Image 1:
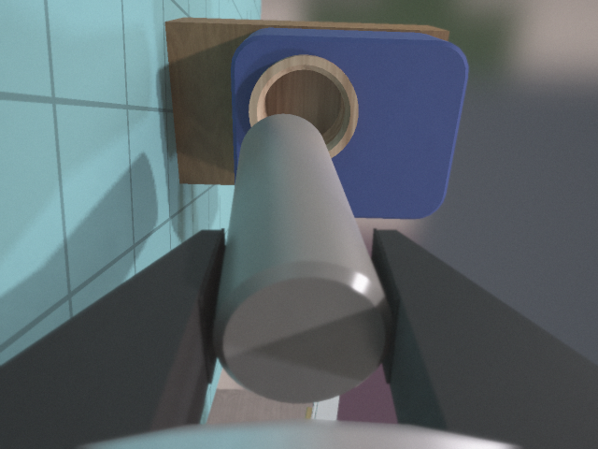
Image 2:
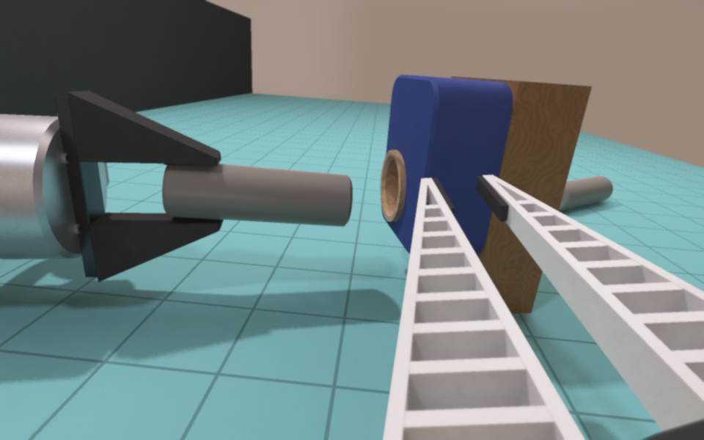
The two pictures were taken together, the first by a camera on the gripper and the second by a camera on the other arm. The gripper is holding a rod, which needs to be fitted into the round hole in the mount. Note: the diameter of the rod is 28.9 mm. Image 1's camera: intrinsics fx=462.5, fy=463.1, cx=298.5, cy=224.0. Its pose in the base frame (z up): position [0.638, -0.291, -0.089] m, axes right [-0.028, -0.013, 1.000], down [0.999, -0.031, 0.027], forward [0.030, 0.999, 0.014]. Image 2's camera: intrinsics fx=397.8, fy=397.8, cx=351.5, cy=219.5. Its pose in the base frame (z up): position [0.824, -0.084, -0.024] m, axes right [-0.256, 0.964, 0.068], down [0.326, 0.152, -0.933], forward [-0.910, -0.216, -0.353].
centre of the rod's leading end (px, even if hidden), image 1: [283, 155]
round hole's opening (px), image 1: [303, 113]
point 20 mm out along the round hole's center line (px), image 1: [304, 127]
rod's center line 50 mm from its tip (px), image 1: [290, 222]
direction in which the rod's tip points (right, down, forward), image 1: [-0.07, -0.45, 0.89]
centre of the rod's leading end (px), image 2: [347, 201]
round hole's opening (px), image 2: [389, 186]
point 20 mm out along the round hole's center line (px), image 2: [355, 185]
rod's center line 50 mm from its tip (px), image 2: [255, 194]
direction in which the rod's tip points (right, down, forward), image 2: [0.98, 0.06, 0.21]
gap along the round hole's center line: 26 mm
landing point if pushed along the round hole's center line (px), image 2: [392, 201]
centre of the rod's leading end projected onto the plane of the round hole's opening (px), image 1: [285, 134]
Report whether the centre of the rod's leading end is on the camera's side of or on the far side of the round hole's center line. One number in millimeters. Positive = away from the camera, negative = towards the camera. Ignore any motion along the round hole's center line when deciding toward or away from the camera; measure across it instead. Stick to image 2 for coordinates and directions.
-6
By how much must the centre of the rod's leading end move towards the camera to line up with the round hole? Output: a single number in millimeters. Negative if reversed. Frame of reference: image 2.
-6
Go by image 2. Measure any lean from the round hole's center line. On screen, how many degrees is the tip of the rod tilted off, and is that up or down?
4°, down
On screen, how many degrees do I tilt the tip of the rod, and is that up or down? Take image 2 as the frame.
4°, up
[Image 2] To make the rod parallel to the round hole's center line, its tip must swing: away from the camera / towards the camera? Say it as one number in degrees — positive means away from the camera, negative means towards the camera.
-1
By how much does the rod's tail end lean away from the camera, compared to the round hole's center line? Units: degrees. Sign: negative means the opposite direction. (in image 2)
-1
